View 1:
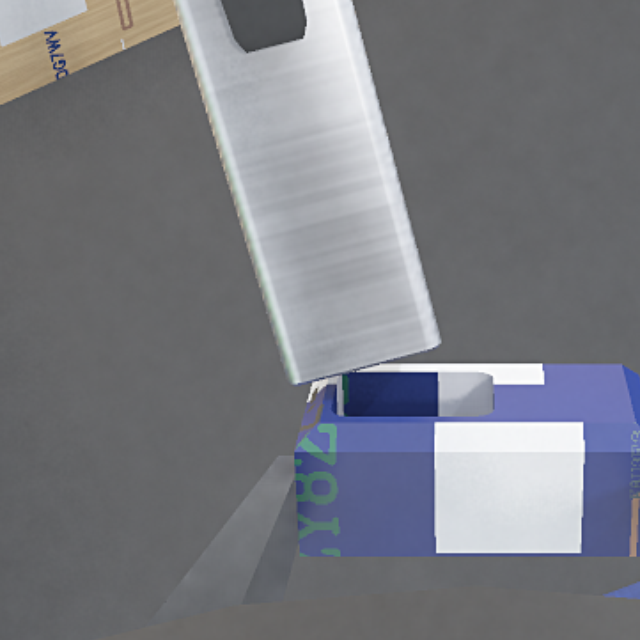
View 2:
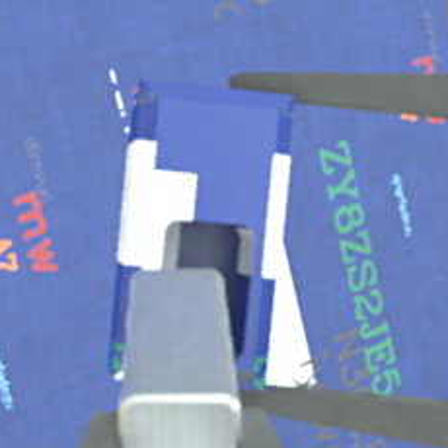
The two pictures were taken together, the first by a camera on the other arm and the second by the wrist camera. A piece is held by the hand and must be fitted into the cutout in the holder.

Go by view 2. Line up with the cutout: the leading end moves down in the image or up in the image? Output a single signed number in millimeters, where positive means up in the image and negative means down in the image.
5.6

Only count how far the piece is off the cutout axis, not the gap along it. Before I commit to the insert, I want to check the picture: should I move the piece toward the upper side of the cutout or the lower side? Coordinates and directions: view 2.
Move it toward the upper side in the picture.

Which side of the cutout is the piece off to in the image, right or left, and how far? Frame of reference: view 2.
Left, 4.1 mm

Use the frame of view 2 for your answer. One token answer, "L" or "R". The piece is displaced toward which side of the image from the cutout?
L

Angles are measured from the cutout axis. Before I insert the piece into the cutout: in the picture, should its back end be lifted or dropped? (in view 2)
Lifted

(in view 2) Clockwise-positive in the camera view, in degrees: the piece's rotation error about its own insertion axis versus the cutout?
-6°

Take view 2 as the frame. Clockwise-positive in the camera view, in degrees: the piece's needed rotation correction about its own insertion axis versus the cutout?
6°

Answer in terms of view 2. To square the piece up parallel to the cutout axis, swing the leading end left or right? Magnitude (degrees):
left, 6°

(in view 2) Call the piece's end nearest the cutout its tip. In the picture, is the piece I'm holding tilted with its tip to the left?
No

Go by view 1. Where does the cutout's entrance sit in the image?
(414, 393)

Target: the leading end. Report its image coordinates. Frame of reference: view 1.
(364, 354)

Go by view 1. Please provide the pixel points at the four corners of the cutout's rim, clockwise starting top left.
(339, 371), (493, 371), (494, 416), (329, 416)

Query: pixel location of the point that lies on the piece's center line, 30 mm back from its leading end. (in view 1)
(296, 109)

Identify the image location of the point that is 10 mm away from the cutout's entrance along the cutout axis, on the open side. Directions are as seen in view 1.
(412, 314)

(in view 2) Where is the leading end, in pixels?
(176, 334)

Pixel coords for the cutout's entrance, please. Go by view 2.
(204, 291)

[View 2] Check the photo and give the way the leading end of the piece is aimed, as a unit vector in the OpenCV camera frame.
[-0.03, -0.26, 0.97]

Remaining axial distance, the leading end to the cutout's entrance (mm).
3.5 mm

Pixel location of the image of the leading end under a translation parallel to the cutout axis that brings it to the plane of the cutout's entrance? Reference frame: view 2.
(174, 332)

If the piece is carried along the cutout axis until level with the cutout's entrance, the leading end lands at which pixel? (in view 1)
(365, 381)

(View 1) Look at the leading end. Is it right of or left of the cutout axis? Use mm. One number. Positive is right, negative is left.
-5.7
